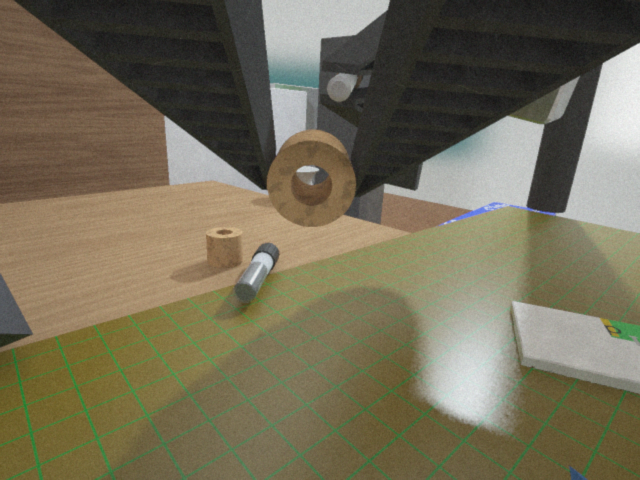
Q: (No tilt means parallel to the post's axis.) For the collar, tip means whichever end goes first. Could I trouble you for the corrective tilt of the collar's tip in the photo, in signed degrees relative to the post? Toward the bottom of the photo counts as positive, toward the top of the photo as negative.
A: -3°
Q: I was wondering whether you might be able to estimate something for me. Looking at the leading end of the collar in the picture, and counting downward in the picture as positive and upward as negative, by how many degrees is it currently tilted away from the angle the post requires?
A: +3°
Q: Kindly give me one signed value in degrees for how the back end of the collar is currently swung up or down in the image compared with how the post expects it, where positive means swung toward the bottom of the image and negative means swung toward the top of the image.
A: -3°
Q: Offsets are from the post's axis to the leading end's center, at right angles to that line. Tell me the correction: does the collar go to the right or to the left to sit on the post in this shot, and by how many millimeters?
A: To the right, 6.8 millimeters
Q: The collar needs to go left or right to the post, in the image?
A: Right
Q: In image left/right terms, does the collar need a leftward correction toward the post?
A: No
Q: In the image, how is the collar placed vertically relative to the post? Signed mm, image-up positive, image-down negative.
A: -21.5 mm
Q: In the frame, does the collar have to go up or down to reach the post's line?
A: It has to go up in the frame.
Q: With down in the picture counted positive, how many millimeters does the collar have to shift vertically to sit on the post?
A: -21.5 mm
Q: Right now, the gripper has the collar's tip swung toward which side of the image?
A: Left
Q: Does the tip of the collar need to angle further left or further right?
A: Further right
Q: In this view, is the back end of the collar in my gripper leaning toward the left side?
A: No
